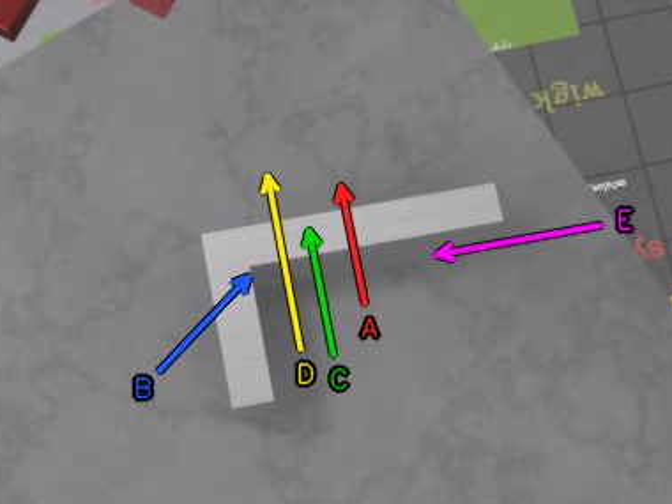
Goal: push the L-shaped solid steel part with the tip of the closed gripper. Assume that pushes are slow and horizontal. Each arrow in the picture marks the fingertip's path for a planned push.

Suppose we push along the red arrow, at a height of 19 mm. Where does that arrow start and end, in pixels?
From (364, 303) to (341, 186)

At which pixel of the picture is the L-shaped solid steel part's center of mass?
(317, 273)

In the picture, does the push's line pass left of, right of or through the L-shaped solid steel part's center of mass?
Right of it

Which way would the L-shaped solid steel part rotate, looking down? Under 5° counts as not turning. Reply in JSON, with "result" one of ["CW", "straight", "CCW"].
{"result": "CCW"}
